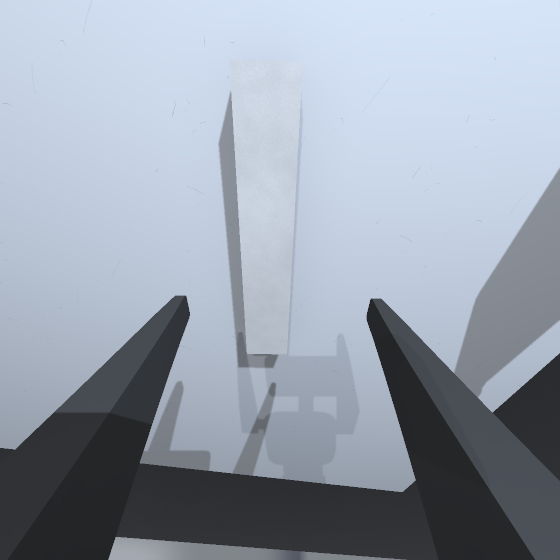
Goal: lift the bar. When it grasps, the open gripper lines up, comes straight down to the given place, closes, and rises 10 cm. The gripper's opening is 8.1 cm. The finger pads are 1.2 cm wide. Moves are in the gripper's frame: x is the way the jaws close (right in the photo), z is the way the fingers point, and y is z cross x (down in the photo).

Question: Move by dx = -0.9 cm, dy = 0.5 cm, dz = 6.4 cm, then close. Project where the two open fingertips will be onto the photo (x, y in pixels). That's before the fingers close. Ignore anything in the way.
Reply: (203, 250) and (327, 252)

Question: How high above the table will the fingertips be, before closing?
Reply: 2.7 cm

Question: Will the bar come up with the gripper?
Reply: No
